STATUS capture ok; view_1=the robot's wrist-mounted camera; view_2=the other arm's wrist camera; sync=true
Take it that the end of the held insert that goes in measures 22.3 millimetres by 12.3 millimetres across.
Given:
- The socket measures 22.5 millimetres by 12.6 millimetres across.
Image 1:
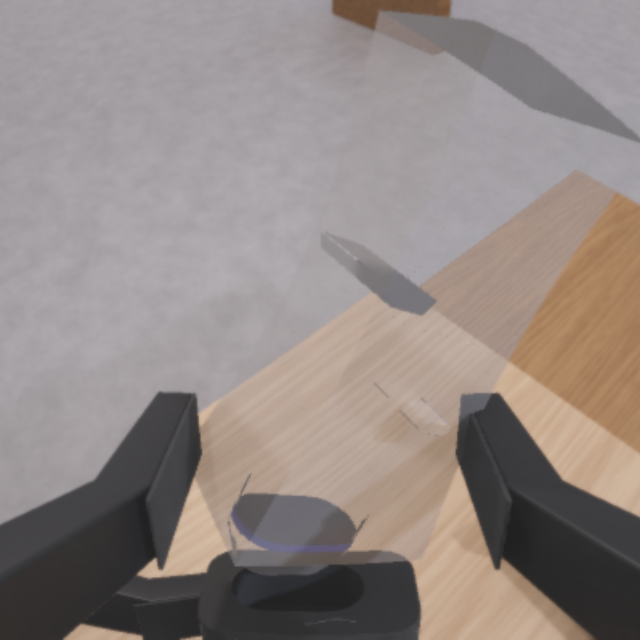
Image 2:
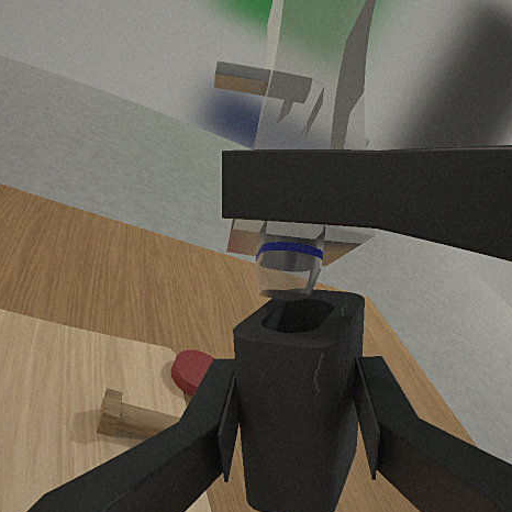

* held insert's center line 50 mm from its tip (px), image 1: (414, 296)
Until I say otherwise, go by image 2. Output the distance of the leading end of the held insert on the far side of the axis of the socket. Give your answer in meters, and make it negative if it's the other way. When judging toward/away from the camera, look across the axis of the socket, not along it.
-0.0022
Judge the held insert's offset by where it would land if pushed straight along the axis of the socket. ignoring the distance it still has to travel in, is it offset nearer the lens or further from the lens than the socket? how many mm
nearer the lens, 2.2 mm
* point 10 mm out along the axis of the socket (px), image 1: (296, 541)
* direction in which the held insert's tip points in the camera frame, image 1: [-0.42, 0.89, 0.17]
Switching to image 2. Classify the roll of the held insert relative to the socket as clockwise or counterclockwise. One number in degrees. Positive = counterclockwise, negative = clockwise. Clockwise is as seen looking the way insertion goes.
28
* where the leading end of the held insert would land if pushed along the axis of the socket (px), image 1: (279, 576)
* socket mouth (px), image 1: (297, 586)
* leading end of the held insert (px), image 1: (278, 555)
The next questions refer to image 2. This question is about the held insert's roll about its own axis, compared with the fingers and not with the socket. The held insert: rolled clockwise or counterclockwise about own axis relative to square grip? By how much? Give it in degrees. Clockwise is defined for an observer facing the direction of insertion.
counterclockwise, 29 degrees
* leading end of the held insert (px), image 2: (283, 295)
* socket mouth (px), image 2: (299, 314)
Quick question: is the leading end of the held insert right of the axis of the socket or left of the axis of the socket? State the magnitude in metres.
left, 0.0034 m
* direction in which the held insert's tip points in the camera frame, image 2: [-0.11, 0.98, -0.19]
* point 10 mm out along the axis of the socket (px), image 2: (299, 268)
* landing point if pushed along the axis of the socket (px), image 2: (283, 317)
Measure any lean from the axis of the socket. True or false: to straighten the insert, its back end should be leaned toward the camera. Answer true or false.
true
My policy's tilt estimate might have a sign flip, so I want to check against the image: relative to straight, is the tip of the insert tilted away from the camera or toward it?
The tip is tilted toward the camera.
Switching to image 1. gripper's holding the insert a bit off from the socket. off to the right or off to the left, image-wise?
to the left
